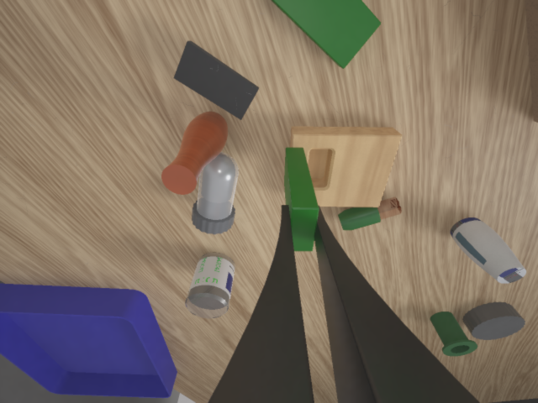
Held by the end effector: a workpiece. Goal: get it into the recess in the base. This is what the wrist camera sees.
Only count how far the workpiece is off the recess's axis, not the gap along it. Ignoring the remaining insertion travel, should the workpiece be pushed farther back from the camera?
Yes.
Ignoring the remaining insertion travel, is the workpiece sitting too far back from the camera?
No.
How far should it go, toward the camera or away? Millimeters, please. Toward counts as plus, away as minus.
-9 mm
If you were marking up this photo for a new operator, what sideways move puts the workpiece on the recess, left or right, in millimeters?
Right, 14 mm
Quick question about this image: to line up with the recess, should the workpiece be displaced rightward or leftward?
It should be displaced rightward.
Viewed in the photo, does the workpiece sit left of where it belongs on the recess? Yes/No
Yes
